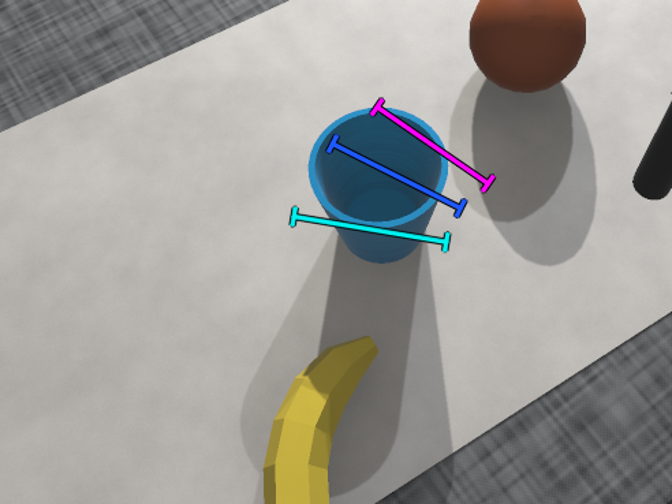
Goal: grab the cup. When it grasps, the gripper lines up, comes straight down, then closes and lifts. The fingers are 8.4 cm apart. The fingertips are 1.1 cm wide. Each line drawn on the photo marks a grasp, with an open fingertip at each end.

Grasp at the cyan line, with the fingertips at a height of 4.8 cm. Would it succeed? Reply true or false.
false
